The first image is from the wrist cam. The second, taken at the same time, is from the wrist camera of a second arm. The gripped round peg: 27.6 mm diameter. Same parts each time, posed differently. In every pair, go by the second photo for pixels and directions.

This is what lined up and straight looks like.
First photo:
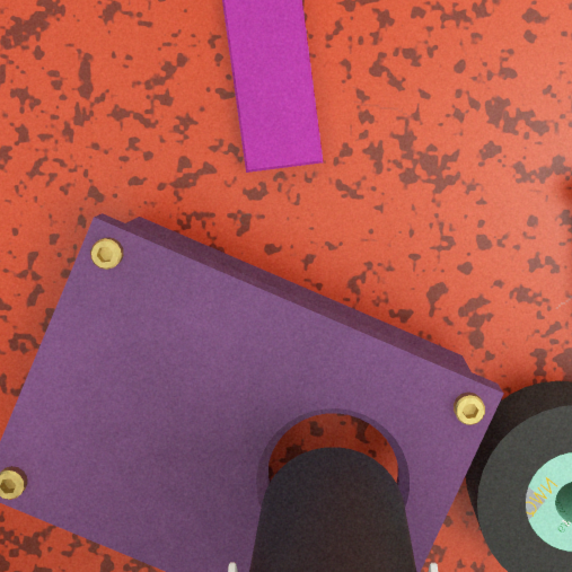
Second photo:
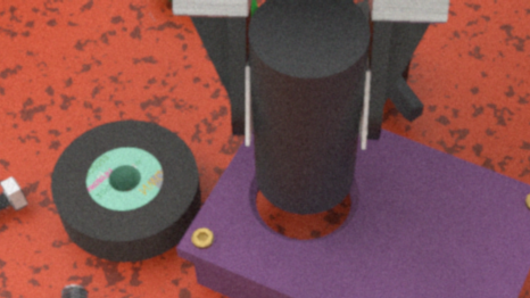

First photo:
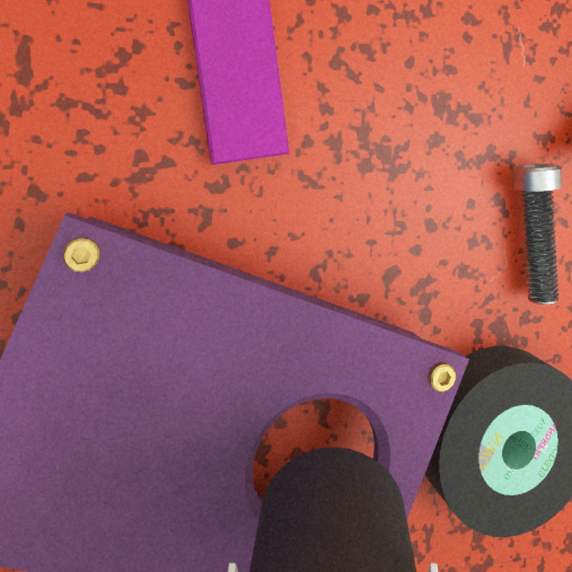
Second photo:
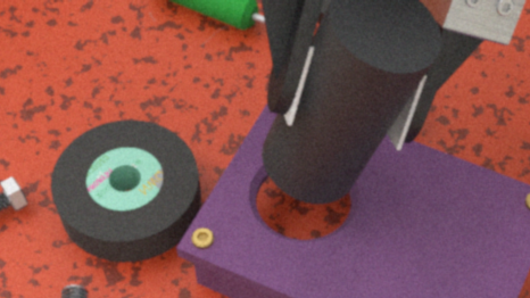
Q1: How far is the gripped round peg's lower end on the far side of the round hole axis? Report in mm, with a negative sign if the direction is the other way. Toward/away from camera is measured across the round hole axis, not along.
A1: 2

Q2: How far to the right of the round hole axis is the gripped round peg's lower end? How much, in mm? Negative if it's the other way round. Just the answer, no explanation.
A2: 1
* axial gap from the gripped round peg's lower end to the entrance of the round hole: 13 mm

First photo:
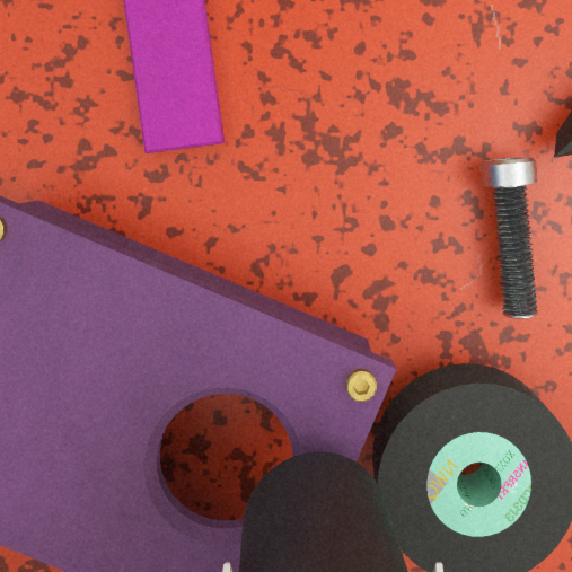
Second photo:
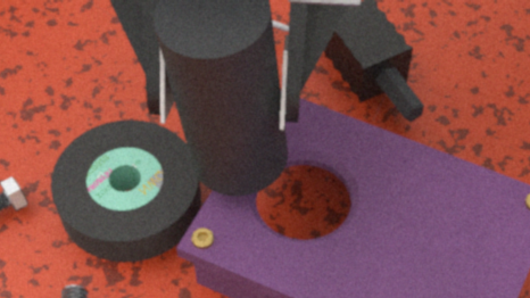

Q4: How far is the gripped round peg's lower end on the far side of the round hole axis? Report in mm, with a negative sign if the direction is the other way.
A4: 8

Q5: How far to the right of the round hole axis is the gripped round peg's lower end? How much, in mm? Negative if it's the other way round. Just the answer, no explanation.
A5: -18
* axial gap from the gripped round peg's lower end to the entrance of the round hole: 8 mm

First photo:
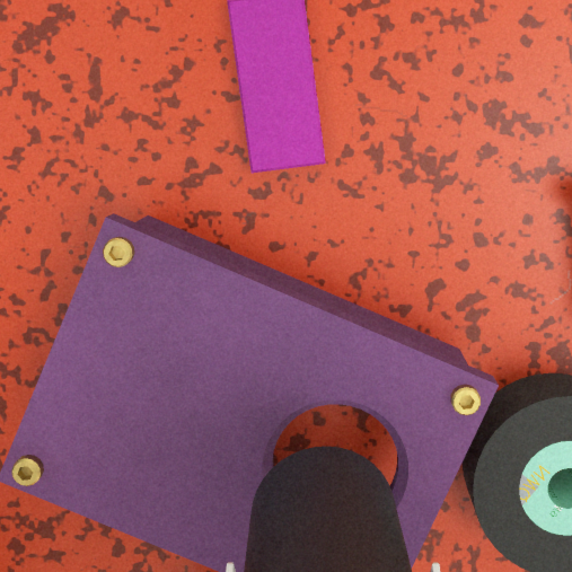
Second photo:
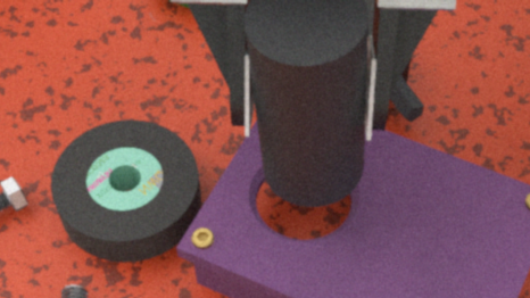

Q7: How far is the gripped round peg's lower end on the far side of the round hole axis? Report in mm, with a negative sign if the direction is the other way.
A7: -1

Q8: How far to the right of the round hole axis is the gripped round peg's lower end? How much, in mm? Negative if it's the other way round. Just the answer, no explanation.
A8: 2
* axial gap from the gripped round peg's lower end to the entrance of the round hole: 17 mm

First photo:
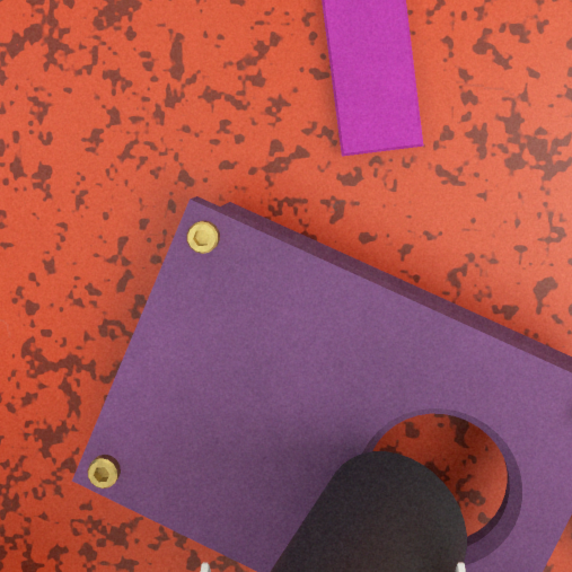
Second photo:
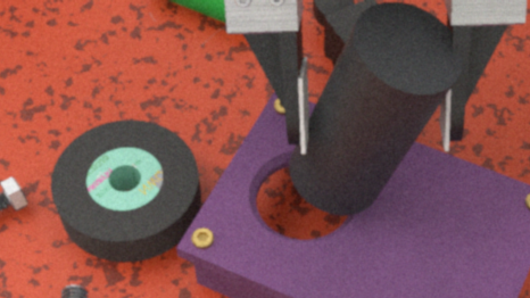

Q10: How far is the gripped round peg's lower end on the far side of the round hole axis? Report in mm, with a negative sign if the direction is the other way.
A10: 5

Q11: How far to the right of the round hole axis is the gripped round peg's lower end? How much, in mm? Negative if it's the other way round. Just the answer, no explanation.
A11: 9
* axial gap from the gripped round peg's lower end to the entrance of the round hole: 4 mm

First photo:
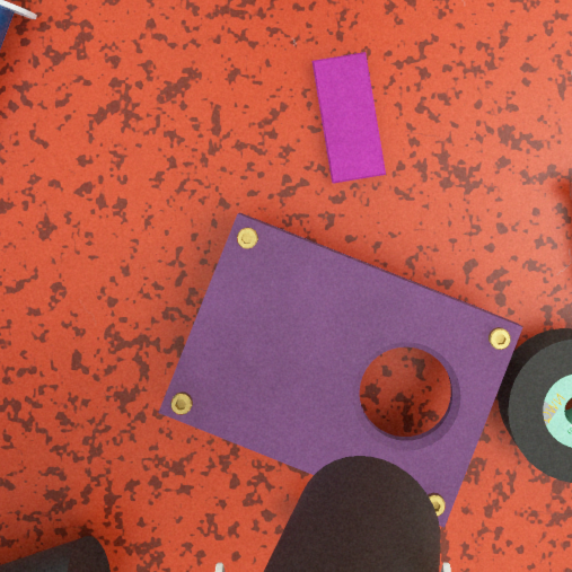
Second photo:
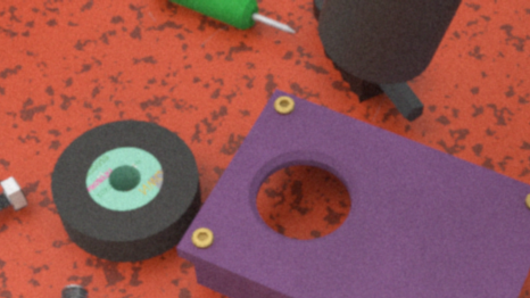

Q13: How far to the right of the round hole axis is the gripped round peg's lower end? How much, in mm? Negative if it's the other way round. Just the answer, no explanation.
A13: 15
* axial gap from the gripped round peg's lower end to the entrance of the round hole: 65 mm
